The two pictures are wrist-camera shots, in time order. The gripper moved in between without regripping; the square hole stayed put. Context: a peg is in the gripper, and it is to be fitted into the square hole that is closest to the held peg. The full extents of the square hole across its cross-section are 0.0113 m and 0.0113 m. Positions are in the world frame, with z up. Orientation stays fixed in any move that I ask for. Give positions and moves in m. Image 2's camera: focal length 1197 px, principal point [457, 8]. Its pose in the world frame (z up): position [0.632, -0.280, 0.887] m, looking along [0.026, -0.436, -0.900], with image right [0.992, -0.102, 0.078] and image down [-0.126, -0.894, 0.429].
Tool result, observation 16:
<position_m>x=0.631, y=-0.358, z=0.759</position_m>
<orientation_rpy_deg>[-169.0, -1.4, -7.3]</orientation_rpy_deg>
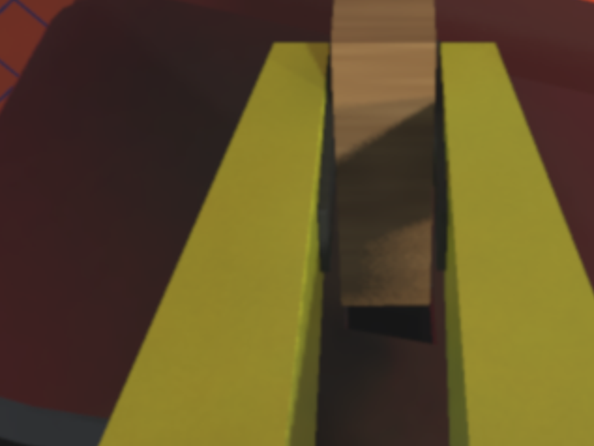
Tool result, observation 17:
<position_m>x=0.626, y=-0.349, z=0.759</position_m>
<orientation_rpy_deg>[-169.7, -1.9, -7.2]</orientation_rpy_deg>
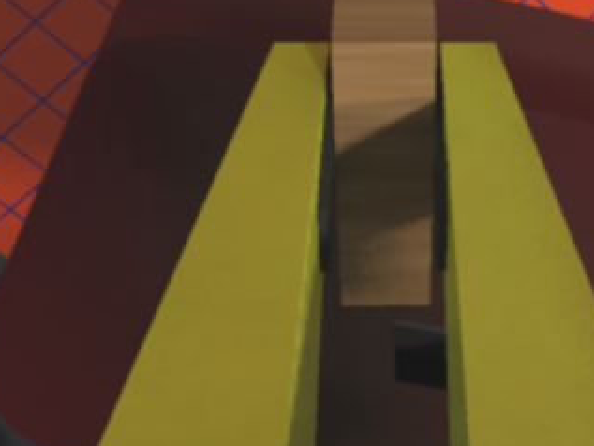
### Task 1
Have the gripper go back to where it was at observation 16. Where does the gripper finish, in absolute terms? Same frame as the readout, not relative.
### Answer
x=0.631, y=-0.358, z=0.759
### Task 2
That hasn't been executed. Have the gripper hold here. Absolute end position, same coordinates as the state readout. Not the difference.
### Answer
x=0.626, y=-0.349, z=0.759
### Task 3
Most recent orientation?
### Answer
[-169.7, -1.9, -7.2]
